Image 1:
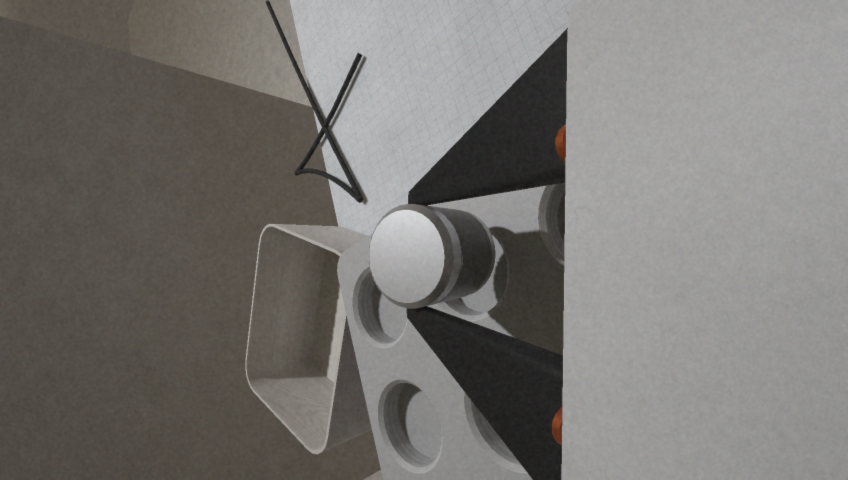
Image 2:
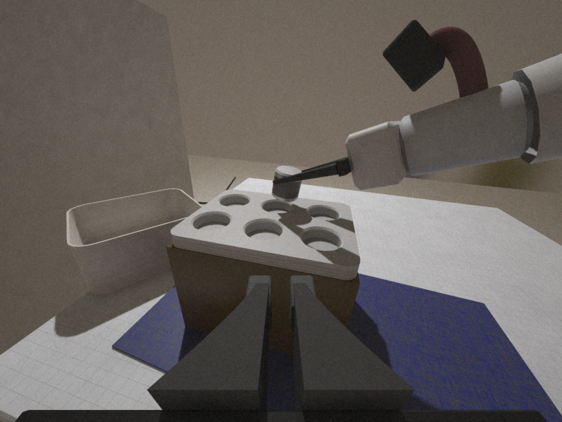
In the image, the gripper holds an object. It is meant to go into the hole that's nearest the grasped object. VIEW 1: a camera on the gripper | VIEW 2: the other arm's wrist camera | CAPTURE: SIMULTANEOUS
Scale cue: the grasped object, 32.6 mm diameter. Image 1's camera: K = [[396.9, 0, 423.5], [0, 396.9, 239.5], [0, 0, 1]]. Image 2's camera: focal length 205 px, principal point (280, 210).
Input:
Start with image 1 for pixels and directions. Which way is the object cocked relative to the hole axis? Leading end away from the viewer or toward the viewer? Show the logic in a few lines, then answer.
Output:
If it were straight, the object would be seen about 37° from end-on
It's seen about 29° from end-on
Its rear end leans 37 - 29 = 8° toward the viewer, so its leading end points away from the viewer
Final answer: away
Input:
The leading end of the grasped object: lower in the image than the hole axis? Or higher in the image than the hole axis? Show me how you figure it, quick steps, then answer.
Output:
Leading end at (457, 253), hole at (464, 270)
Gap along the axis ≈ 11.7 mm
Pushed straight in, it lands at (475, 252)
Its miss has a component of 16.8 px toward the top of the picture
Scale that way ≈ 2.48 px/mm
Offset = 16.8 / 2.48 = 6.8 mm
Final answer: higher
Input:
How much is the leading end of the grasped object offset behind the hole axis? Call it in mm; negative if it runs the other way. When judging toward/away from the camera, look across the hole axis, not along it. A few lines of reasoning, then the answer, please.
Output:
Image 1: leading end at (457, 253), hole at (464, 270)
Image 2: leading end at (284, 196), hole at (277, 205)
Let g be the gap along the axis, d the offset away from image 1's camera, and s the offset downward in image 1
s ≈ -6.8 mm
In image 1 it looks 2.1 mm out along the axis: 0.59 g + 0.81 d + 0.03 s = 2.1
In image 2 it looks 11.9 mm out along the axis: 0.91 g + 0.2 d - 0.36 s = 11.9
Solving: g = 11.6 mm, d = -5.6 mm
Final answer: -5.6
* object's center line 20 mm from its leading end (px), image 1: (428, 255)
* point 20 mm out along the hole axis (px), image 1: (432, 272)
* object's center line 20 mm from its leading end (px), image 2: (287, 181)
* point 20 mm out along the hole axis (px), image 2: (278, 190)
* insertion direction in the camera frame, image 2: [-0.05, 0.90, 0.44]
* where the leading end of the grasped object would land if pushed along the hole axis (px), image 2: (284, 205)
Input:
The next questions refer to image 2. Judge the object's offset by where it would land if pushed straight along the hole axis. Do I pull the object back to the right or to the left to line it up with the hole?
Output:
left
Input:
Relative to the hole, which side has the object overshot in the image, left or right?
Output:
Right
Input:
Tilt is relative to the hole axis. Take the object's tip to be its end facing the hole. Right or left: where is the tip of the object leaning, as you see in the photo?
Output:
left
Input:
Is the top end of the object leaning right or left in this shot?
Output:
Right.
